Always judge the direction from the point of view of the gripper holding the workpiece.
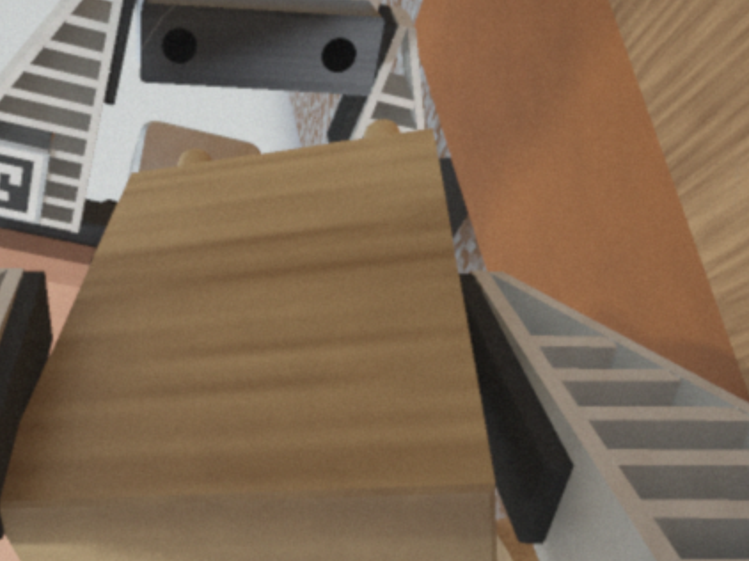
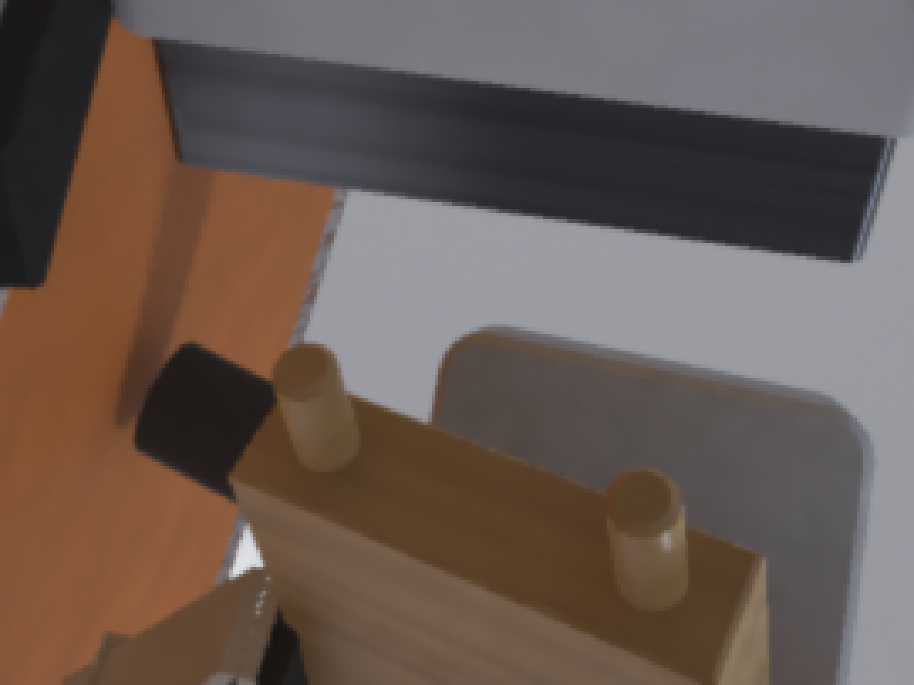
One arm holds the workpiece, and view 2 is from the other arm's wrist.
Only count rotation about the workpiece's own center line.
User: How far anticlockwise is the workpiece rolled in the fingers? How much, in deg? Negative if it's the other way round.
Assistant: 14
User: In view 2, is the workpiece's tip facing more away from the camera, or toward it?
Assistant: toward
